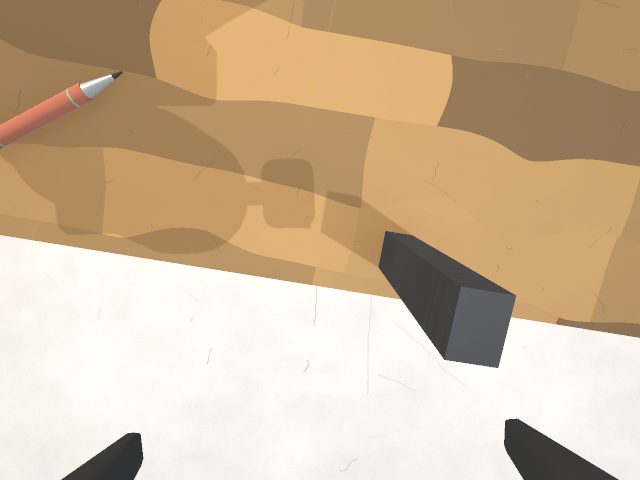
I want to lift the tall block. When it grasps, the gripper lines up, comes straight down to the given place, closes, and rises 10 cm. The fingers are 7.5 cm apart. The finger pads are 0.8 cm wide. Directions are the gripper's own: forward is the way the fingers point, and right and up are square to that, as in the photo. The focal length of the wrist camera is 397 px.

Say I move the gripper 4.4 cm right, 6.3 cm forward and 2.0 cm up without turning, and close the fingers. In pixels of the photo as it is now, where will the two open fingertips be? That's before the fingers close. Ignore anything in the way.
[337, 272] and [547, 265]

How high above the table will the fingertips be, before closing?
9.2 cm

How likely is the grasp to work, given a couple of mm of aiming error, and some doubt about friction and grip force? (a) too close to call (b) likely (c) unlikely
b

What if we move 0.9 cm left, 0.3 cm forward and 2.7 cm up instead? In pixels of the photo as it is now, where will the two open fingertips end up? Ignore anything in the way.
[90, 319] and [458, 306]
